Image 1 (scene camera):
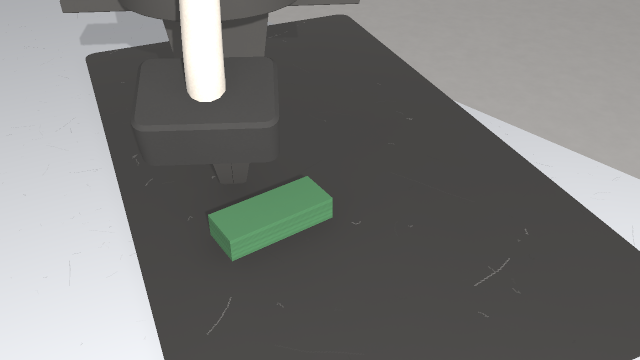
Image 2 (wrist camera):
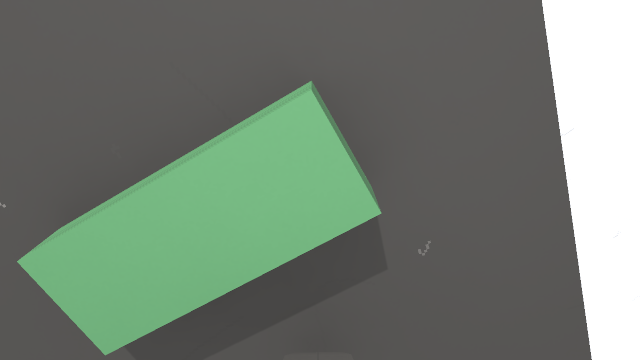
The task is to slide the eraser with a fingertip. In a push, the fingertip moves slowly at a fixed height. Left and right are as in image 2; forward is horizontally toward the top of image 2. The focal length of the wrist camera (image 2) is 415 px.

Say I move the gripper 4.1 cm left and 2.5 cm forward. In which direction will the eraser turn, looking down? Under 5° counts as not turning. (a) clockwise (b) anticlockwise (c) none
a
